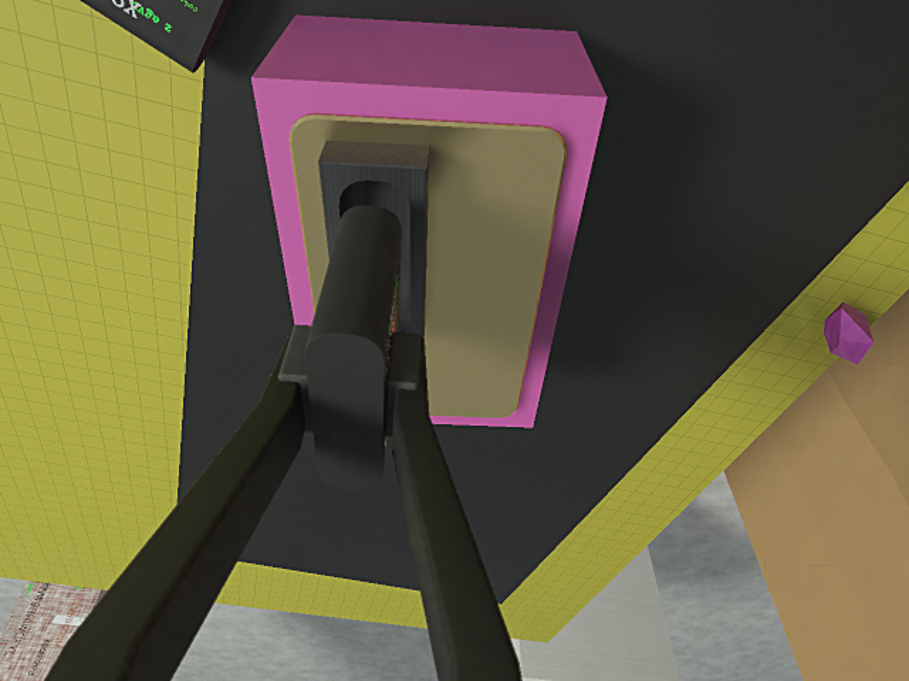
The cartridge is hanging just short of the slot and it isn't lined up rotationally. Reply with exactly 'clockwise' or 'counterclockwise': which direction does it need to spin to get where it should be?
counterclockwise
